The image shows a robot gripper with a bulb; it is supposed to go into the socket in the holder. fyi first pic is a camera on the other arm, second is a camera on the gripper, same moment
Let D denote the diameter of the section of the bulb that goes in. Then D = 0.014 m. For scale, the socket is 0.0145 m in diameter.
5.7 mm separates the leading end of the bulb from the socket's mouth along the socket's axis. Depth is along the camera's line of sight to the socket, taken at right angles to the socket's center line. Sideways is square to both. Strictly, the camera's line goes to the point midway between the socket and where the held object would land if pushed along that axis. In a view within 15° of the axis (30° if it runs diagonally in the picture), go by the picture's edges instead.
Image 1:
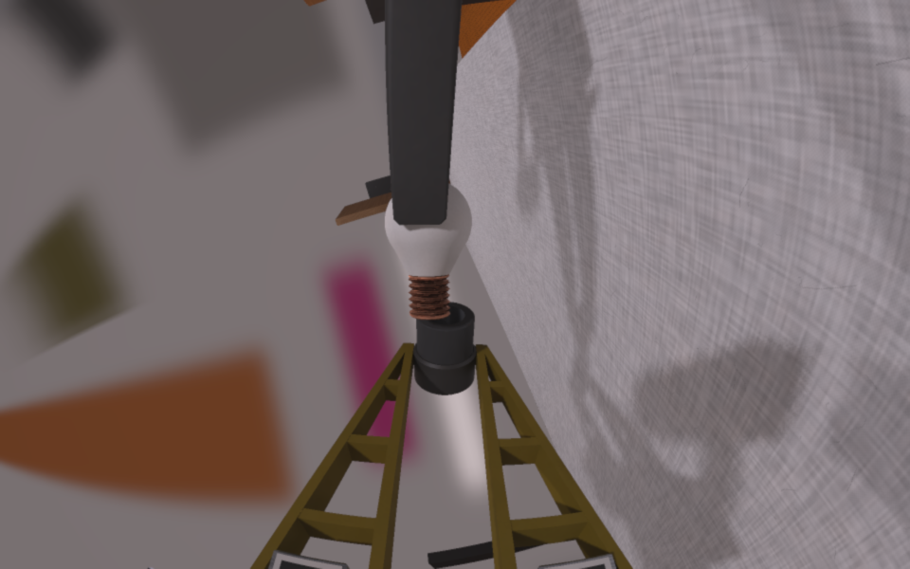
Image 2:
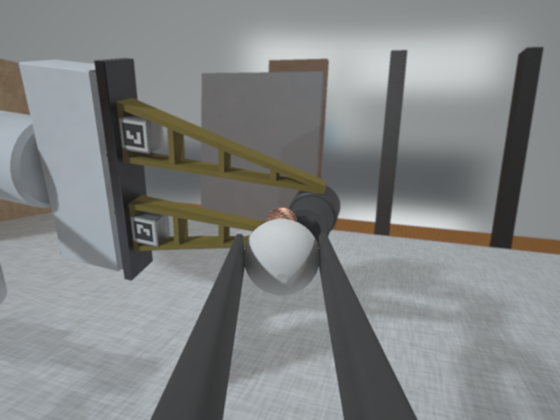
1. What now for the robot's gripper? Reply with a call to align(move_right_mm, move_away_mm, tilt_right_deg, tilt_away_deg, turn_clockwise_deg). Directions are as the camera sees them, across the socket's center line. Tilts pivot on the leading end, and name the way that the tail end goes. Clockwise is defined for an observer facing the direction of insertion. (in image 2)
align(11.7, 1.4, -14, 7, 0)
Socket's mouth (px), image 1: (445, 314)
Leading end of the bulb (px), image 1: (429, 314)
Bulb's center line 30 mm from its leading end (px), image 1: (428, 224)
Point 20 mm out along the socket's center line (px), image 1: (446, 264)
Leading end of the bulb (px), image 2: (281, 220)
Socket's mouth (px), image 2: (305, 229)
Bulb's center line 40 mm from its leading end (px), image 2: (281, 270)
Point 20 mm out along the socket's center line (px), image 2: (295, 251)
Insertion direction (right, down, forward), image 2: [0.28, -0.41, 0.87]
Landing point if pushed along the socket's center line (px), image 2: (284, 215)
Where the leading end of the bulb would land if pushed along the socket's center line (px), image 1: (429, 329)
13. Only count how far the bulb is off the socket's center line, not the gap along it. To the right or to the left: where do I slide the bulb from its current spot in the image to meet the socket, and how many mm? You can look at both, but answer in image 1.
To the right, 5.6 mm
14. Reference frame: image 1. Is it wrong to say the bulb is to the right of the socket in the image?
Yes
